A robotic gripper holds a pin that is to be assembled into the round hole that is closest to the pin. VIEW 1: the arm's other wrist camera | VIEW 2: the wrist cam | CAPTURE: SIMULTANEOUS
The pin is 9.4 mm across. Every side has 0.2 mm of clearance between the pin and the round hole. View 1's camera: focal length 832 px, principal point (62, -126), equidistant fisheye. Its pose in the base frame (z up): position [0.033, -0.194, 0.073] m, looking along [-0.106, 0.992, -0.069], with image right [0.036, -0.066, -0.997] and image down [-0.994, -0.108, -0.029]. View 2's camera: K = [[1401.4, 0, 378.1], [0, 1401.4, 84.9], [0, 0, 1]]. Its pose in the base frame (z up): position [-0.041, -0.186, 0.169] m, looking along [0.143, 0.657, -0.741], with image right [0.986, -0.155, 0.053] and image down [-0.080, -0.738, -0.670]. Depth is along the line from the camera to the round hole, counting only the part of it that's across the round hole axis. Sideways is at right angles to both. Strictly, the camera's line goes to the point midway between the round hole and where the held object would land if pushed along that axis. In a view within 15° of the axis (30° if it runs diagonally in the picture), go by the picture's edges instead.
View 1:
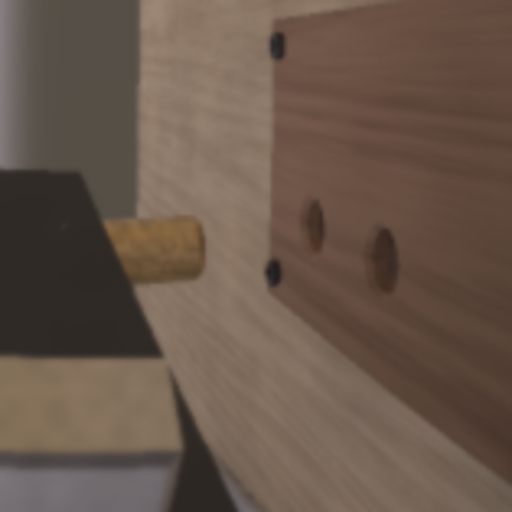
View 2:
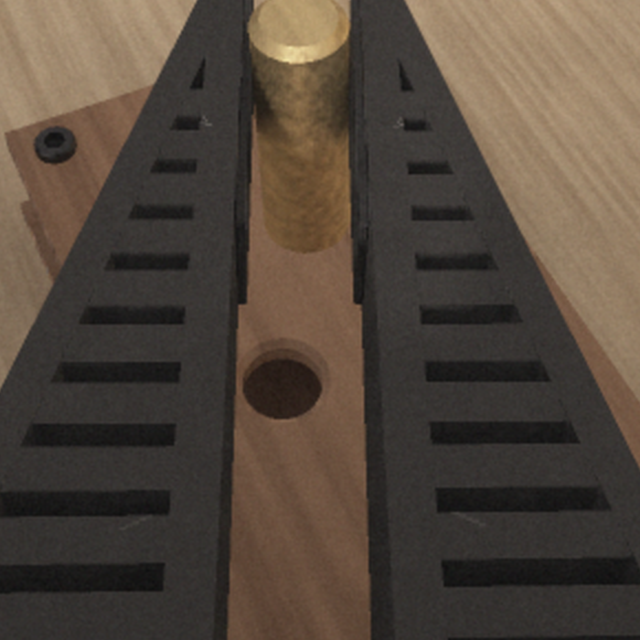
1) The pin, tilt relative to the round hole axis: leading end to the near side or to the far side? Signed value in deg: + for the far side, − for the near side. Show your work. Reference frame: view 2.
If it were straight, the pin would be seen about 36° from end-on
It's seen about 37° from end-on
Its tail end leans 37 - 36 = 1° to the far side, so its leading end points to the near side
=> -1

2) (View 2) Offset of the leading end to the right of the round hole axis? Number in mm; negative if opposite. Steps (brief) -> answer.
Leading end at (307, 223), round hole at (282, 379)
Gap along the axis ≈ 26.4 mm
Pushed straight in, it lands at (304, 351)
Its miss has a component of 21.1 px right
Scale that way ≈ 8.22 px/mm
Offset = 21.1 / 8.22 = 2.6 mm
=> +2.6

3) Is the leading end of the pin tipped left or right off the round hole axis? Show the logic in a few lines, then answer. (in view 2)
Leading end at (307, 223)
30 mm back along its center line: (299, 30)
If it were straight, that would be at (312, 30)
The difference has a component of 13.4 px left
At about 10.77 px/mm, that's 13.4 / 10.77 = 1.2 mm
Its tail end leans asin(1.2 / 30) = 2° that way, so its leading end points right
=> Right

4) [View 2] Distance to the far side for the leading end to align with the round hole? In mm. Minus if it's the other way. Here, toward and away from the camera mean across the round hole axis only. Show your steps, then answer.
View 2: leading end at (307, 223), round hole at (282, 379)
View 1: leading end at (200, 247), round hole at (380, 262)
Let g be the gap along the axis, d the offset away from view 2's camera, and s the offset to the right in view 2
s ≈ 2.6 mm
In view 2 it looks 16.6 mm out along the axis: 0.5 g + 0.86 d - 0.01 s = 16.6
In view 1 it looks 24.4 mm out along the axis: 0.9 g + 0.32 d - 0.29 s = 24.4
Solving: g = 26.6 mm, d = 3.9 mm
=> -3.9

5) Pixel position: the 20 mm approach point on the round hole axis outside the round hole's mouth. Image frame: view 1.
(248, 275)

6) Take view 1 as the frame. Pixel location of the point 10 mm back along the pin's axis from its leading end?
(128, 252)

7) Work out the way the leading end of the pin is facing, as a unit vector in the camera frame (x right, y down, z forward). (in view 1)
[1.00, -0.01, 0.06]

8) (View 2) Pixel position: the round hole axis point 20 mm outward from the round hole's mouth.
(283, 286)

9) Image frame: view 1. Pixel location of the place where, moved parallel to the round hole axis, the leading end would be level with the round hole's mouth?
(375, 232)
